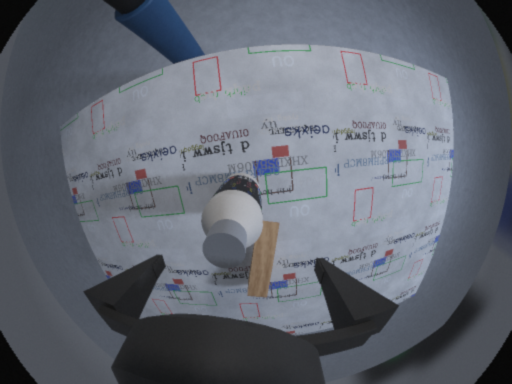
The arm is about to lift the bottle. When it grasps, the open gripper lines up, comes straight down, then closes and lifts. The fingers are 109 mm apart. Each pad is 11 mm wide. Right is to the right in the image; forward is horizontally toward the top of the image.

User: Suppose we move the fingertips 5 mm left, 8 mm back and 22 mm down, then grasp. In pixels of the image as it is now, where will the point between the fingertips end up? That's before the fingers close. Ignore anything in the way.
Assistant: [232, 256]

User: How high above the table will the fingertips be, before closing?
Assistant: 106 mm

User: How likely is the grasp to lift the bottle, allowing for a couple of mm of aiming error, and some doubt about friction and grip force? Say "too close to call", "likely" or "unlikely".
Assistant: unlikely
